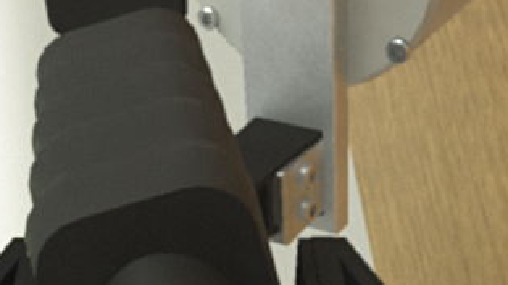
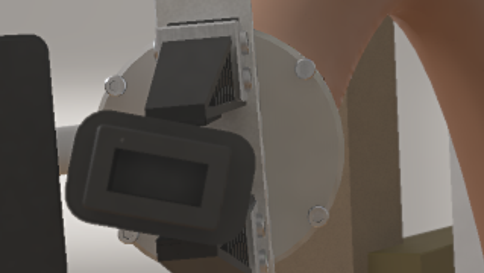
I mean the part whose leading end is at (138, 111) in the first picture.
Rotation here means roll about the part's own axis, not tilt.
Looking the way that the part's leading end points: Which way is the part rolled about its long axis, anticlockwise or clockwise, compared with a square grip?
anticlockwise

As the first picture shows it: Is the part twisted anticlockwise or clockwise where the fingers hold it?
anticlockwise

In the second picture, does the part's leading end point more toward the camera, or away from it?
toward
